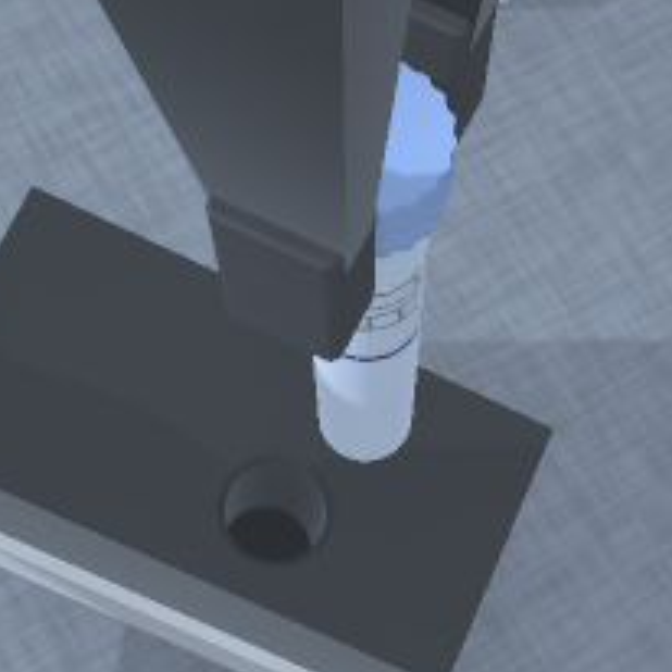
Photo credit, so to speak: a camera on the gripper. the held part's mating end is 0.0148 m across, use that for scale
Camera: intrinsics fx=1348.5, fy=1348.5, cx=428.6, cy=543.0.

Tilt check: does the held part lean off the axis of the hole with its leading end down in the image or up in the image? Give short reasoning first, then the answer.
Leading end at (365, 419)
30 mm back along its center line: (365, 342)
If it were straight, that would be at (390, 359)
The difference has a component of 15.9 px up in the image
At about 6.82 px/mm, that's 15.9 / 6.82 = 2.3 mm
Its tail end leans asin(2.3 / 30) = 4° that way, so its leading end points down in the image
Final answer: down
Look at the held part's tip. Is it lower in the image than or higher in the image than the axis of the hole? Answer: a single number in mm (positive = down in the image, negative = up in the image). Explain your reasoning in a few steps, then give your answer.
Leading end at (365, 419), hole at (276, 510)
Gap along the axis ≈ 25.8 mm
Pushed straight in, it lands at (348, 460)
Its miss has a component of 53.2 px up in the image
Scale that way ≈ 5.45 px/mm
Offset = 53.2 / 5.45 = 9.8 mm
Final answer: -9.8
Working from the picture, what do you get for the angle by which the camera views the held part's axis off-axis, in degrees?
21°
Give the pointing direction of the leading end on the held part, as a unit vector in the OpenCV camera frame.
[-0.05, 0.27, 0.96]
